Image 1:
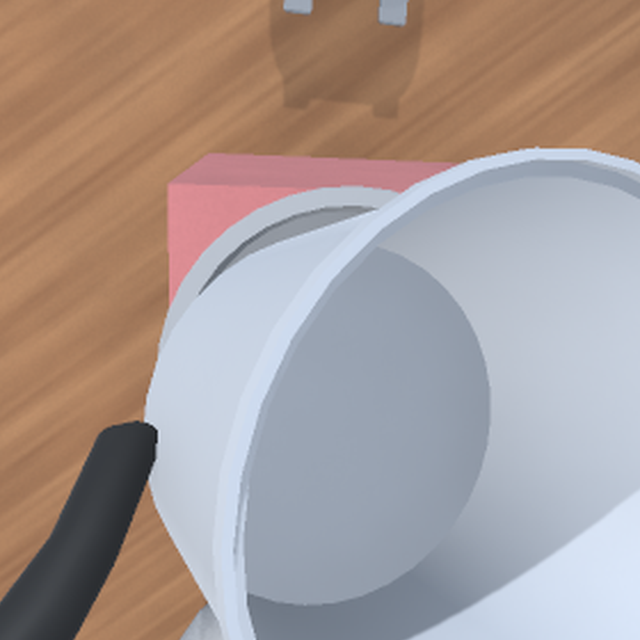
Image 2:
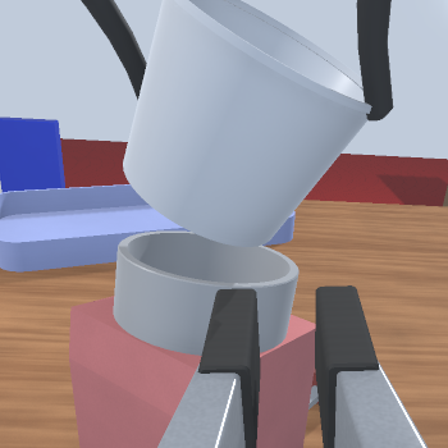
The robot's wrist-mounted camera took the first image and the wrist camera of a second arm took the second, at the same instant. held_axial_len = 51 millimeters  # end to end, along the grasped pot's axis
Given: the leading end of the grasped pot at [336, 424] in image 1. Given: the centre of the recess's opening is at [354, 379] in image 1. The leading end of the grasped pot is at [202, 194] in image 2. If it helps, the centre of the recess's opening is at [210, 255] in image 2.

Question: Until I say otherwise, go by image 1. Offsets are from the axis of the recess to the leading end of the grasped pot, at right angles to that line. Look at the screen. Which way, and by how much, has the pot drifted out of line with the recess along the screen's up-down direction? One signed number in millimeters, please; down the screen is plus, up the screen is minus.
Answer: +3.7 mm
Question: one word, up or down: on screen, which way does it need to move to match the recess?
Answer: up
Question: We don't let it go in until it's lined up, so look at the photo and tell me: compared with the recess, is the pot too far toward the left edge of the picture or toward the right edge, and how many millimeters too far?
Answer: Toward the left edge, 3.7 mm
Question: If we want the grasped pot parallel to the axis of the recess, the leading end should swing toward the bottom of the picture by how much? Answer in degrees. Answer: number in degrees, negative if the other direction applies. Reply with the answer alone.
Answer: 1
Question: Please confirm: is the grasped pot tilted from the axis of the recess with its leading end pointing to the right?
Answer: No
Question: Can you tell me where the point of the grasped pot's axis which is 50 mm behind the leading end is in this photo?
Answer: [557, 505]
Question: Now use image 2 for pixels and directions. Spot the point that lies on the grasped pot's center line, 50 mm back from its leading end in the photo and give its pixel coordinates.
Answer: [277, 43]
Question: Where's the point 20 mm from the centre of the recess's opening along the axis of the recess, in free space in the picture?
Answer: [218, 196]
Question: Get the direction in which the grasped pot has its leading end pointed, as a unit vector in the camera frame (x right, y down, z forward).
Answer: [-0.46, 0.72, 0.52]
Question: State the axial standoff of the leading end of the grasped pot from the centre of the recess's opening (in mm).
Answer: 19.9 mm
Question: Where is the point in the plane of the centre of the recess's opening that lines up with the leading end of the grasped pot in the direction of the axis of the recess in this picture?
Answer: [194, 253]
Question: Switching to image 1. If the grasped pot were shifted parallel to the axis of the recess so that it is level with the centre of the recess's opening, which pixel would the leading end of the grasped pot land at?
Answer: [332, 403]
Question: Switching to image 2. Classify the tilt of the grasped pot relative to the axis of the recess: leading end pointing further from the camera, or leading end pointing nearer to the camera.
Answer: Further
